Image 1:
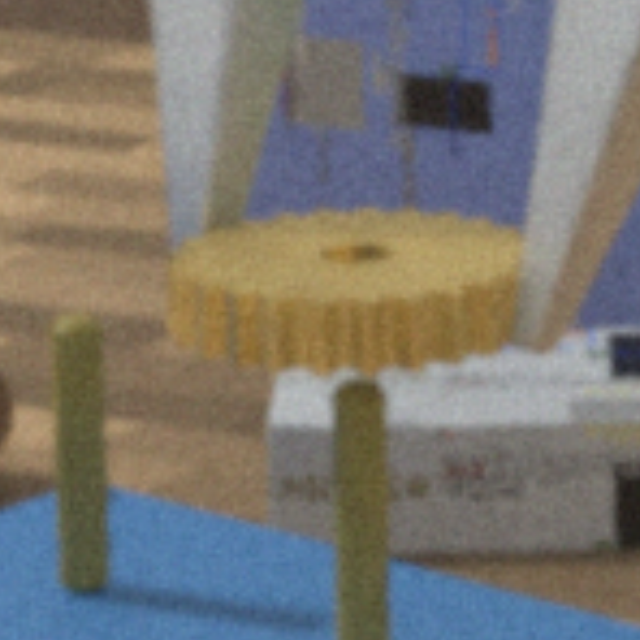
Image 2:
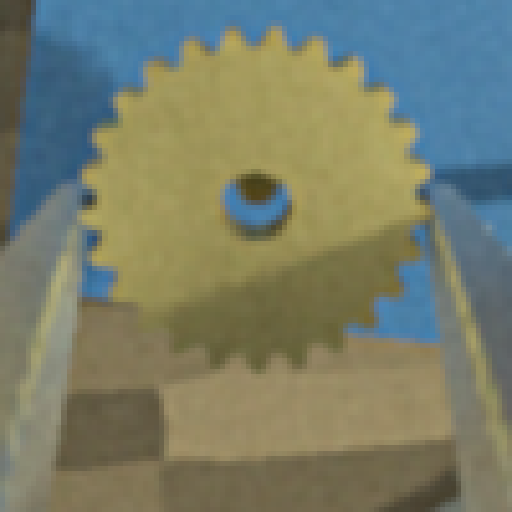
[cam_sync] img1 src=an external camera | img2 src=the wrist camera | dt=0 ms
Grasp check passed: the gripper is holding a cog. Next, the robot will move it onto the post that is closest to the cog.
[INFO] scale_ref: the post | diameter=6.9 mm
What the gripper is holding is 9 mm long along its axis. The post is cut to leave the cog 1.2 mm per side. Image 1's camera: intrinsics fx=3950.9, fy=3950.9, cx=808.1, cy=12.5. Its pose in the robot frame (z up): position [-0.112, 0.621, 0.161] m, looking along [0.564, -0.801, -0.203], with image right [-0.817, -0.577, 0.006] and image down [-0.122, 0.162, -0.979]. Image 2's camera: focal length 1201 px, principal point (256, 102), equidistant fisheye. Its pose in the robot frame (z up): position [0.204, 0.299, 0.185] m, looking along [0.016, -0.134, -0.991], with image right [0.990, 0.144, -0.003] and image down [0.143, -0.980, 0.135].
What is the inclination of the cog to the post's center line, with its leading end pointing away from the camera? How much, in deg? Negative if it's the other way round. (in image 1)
0

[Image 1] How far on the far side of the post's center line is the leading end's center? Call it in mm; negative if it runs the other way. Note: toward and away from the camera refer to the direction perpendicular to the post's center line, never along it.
-0.4
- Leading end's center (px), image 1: (357, 322)
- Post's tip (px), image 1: (359, 382)
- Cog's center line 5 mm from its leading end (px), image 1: (356, 284)
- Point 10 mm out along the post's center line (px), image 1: (357, 305)
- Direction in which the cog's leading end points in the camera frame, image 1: [-0.01, 0.98, 0.20]
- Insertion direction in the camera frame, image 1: [-0.01, 0.98, 0.20]
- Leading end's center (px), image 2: (255, 192)
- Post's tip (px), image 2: (257, 183)
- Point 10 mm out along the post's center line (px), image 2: (257, 198)
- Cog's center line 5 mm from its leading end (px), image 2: (255, 200)
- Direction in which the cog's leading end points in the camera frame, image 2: [0.00, -0.14, 0.99]
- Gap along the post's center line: 7.9 mm
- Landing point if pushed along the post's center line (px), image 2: (256, 181)
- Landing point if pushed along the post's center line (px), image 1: (358, 383)

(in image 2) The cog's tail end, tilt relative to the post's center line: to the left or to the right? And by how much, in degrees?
0 degrees
